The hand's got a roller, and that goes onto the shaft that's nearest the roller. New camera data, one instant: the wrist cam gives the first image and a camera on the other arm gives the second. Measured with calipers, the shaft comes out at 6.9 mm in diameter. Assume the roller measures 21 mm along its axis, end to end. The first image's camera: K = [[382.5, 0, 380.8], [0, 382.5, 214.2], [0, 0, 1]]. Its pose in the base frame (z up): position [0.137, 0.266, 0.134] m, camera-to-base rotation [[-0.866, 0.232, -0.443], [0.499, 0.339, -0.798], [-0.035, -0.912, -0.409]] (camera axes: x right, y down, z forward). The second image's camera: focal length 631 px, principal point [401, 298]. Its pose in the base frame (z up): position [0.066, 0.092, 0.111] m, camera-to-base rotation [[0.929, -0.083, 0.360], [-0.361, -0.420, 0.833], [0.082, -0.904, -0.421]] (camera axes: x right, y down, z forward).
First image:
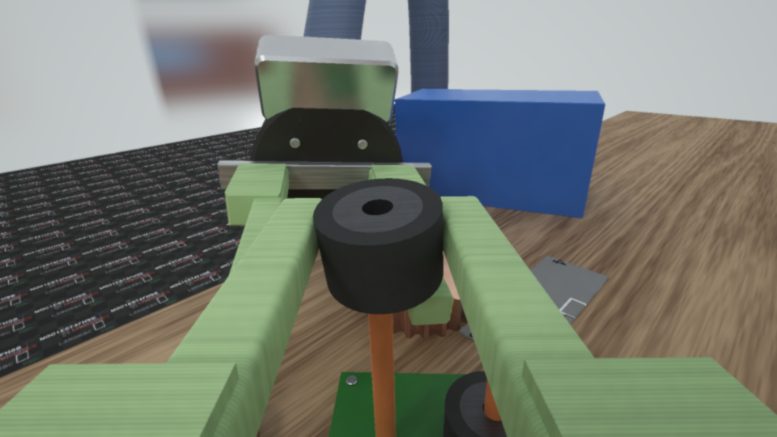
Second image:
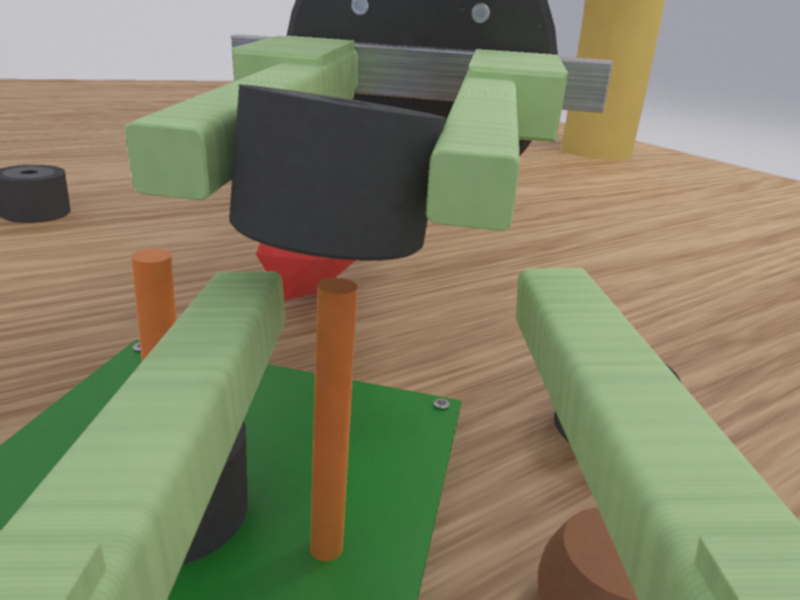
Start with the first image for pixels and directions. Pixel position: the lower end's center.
[384, 273]

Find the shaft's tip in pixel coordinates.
[380, 305]

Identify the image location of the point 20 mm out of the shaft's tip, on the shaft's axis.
[377, 243]

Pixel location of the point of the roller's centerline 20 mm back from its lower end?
[377, 211]

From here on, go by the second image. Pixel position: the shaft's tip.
[337, 285]

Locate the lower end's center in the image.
[327, 233]

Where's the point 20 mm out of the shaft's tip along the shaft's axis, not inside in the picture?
[342, 172]

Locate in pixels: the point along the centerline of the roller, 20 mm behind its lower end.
[343, 109]

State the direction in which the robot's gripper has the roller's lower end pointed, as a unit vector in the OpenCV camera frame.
[-0.16, 0.94, 0.31]

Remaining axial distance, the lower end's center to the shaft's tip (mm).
10 mm

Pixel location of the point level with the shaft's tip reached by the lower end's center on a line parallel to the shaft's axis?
[326, 287]

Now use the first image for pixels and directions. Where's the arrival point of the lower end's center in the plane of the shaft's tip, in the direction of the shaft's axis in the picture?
[386, 302]

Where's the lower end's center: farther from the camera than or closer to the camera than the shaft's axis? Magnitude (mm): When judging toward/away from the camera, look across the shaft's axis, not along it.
farther, 1 mm

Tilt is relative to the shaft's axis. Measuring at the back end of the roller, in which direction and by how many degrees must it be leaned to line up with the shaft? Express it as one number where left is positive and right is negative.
-3°

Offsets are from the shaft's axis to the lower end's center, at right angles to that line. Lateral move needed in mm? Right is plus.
-2 mm

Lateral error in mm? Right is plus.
2 mm

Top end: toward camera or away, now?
toward

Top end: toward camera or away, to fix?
away

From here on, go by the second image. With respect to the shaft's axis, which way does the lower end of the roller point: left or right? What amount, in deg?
left, 5°

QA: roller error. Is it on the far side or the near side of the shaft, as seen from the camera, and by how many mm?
Near side, 1 mm

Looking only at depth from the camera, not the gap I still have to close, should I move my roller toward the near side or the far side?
Toward the far side.
